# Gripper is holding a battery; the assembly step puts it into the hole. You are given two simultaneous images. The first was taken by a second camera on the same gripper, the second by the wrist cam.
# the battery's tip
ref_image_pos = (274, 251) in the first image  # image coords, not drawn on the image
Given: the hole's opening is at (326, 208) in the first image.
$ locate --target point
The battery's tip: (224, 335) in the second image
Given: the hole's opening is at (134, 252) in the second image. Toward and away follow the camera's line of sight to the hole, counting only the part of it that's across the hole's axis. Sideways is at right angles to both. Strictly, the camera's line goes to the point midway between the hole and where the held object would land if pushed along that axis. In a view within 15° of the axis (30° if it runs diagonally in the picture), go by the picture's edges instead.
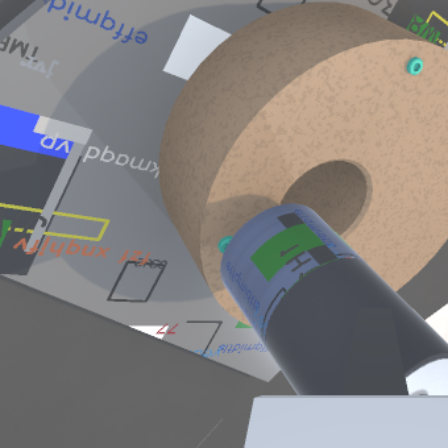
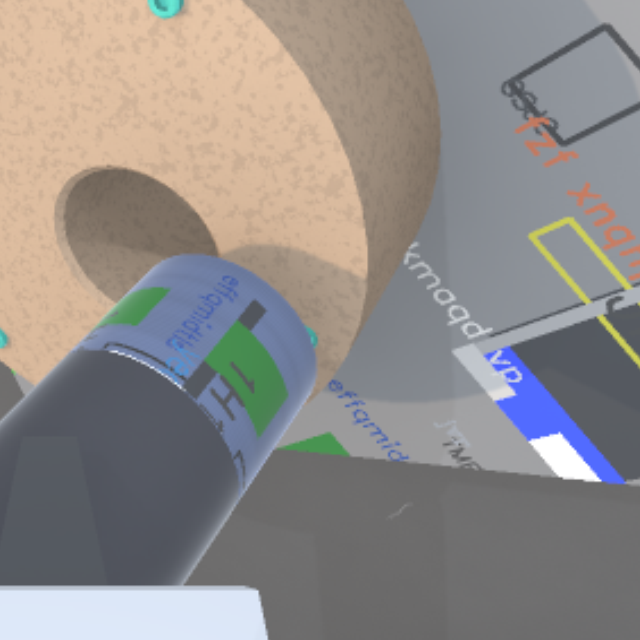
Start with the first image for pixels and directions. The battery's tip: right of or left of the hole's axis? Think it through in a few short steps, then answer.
Tip at (274, 251), hole at (326, 208)
Gap along the axis ≈ 9.2 mm
Pushed straight in, it lands at (260, 233)
Its miss has a component of 66.2 px left
Scale that way ≈ 3.24 px/mm
Offset = 66.2 / 3.24 = 20.4 mm
So: Left
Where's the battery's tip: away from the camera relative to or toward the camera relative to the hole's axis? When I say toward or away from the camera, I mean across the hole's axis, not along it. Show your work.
The first image: tip at (274, 251), hole at (326, 208)
The second image: tip at (224, 335), hole at (134, 252)
Let g be the gap along the axis, d the offset away from the first image's camera, and s the offset to the right in the first image
s ≈ -20.4 mm
In the first image it looks -1.3 mm out along the axis: 0.74 g + 0.67 d + 0.06 s = -1.3
In the second image it looks -0.1 mm out along the axis: 0.73 g - 0.41 d + 0.54 s = -0.1
Solving: g = 9.2 mm, d = -10.3 mm
So: Toward
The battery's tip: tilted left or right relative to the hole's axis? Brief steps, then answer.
Tip at (274, 251)
30 mm back along its center line: (330, 319)
If it were straight, that would be at (326, 321)
The difference has a component of 4.6 px right
At about 4.07 px/mm, that's 4.6 / 4.07 = 1.1 mm
Its back end leans asin(1.1 / 30) = 2° that way, so its tip points left
So: Left
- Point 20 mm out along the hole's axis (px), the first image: (360, 244)
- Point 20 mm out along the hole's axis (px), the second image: (75, 313)
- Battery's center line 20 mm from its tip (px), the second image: (162, 410)
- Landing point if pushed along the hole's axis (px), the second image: (247, 305)
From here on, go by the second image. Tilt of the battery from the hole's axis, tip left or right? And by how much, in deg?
2 degrees right
